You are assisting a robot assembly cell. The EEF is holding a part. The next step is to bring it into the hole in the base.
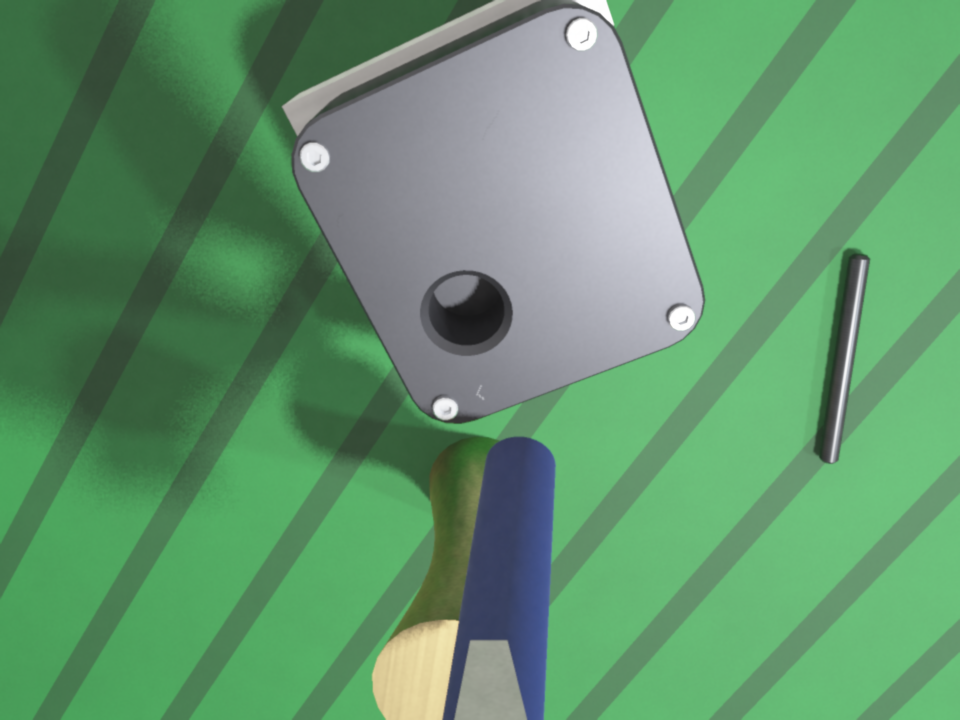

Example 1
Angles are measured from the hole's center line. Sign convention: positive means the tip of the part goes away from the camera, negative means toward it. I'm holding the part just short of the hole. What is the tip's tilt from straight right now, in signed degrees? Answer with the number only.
-4
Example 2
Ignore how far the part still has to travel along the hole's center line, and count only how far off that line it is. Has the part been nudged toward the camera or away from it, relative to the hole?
Away from it
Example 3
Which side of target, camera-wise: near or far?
Far.
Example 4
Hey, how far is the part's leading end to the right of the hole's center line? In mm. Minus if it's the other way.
8.9
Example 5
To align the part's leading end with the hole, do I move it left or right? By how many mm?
8.9 mm left
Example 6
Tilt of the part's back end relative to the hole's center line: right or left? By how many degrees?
7° left
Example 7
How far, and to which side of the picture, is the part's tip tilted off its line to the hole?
7° to the right
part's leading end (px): (520, 465)
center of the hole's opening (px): (466, 314)
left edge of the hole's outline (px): (428, 315)
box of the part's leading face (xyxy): [485, 436, 555, 492]
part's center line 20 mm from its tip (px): (512, 537)
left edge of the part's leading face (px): (485, 463)
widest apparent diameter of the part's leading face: 70 px
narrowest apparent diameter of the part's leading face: 56 px
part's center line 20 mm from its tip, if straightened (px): (526, 531)
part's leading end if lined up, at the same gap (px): (466, 325)
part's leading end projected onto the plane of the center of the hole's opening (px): (519, 451)
